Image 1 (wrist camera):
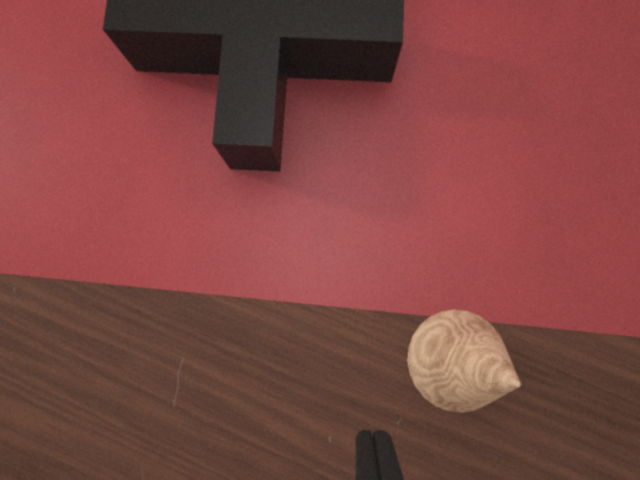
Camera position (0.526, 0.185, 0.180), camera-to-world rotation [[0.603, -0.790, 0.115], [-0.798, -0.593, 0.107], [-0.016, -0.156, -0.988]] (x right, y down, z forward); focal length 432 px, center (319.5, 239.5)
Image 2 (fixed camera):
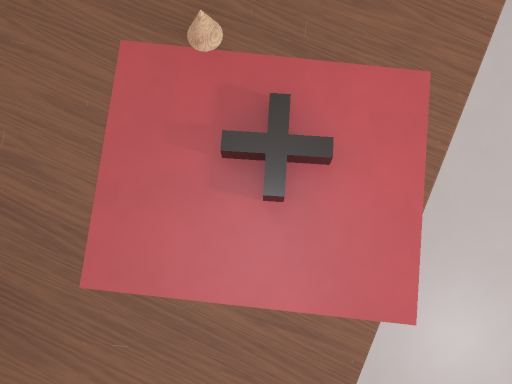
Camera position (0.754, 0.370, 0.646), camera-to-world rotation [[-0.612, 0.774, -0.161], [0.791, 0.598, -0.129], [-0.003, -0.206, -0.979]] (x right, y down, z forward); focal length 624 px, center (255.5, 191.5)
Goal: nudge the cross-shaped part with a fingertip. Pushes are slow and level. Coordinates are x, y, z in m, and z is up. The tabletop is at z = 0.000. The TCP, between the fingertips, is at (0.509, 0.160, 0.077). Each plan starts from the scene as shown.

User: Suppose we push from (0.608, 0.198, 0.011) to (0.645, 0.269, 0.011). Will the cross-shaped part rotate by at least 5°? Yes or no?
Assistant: Yes

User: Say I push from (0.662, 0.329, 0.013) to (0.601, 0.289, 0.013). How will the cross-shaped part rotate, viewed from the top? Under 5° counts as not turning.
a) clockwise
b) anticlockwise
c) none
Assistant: b

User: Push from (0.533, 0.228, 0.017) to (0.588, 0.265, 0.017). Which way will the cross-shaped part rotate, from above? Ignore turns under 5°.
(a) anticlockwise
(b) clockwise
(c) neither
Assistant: c

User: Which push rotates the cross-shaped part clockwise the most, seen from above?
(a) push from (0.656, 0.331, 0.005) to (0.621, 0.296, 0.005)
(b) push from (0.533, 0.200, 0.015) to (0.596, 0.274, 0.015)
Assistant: (b)

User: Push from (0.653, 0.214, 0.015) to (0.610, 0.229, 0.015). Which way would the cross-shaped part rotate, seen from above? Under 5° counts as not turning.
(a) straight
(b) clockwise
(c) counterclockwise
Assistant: b

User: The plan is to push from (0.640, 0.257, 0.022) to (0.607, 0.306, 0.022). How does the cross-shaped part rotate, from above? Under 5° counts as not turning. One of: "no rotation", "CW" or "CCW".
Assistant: CCW
